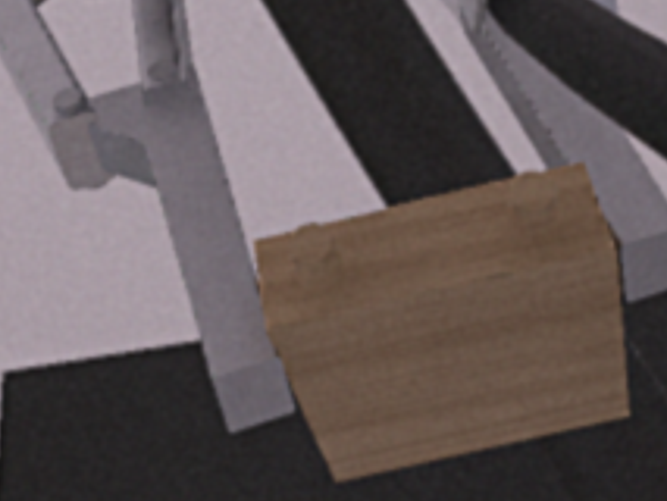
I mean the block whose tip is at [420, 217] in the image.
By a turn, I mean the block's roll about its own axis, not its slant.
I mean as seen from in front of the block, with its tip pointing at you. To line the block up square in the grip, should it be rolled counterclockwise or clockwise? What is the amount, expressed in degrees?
7 degrees counterclockwise
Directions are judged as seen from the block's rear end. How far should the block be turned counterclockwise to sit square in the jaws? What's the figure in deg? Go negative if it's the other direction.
-7
